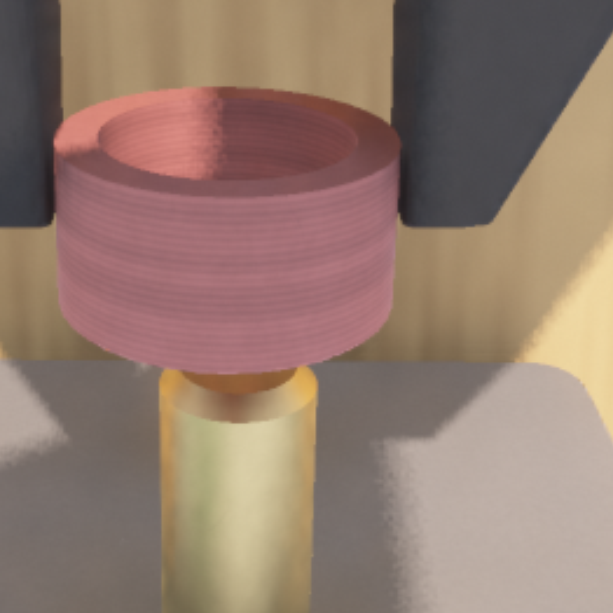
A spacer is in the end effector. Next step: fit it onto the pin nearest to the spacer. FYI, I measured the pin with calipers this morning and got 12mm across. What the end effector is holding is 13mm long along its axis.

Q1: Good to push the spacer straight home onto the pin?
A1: Yes. It's lined up and straight, so push it straight on.
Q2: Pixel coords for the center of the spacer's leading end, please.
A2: x=225, y=295
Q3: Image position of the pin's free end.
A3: x=238, y=364
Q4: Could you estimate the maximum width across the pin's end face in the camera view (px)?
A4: 118
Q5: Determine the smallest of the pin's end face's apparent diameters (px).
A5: 57
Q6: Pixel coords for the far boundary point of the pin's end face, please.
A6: x=238, y=336
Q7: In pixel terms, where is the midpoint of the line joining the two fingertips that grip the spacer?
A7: x=226, y=207
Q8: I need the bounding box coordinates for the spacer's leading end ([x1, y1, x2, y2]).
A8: [58, 231, 391, 375]
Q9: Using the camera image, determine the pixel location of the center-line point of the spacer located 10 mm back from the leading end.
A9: x=227, y=168
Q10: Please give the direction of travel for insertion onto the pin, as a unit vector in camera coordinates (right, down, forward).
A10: [-0.01, 0.95, 0.32]
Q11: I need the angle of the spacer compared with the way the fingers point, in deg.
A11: 1
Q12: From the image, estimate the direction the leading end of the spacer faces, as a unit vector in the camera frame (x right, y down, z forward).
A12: [-0.01, 0.95, 0.32]
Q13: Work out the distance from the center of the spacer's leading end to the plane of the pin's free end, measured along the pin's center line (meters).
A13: 0.0056
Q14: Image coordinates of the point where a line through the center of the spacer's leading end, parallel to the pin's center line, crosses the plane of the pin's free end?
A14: x=224, y=362
